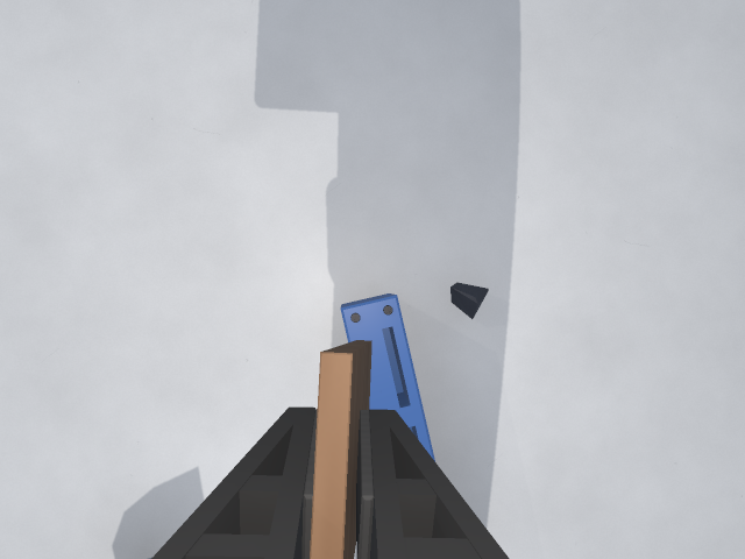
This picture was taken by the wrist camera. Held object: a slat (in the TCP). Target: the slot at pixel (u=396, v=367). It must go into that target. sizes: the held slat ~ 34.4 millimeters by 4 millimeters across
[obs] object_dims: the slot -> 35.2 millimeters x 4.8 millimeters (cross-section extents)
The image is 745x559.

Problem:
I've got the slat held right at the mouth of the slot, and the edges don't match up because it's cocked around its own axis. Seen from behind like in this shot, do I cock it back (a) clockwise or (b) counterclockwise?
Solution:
b

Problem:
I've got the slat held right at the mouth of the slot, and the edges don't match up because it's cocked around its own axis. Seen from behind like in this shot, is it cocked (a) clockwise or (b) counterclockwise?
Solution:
a

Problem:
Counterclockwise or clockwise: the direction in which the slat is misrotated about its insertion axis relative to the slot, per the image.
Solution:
clockwise

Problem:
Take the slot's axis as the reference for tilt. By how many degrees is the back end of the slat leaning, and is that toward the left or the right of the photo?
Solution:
5°, toward the left.

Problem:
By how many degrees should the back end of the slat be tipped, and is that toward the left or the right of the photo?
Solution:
5°, toward the right.

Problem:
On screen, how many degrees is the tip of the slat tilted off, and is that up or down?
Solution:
5°, down

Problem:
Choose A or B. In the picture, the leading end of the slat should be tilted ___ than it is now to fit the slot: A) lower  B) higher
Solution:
B

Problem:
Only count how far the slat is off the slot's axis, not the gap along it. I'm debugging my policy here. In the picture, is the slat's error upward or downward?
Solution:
Upward

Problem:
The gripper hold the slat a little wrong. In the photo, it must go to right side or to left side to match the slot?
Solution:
Right side

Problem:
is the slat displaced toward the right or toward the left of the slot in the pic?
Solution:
toward the left

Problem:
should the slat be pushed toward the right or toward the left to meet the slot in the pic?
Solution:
toward the right
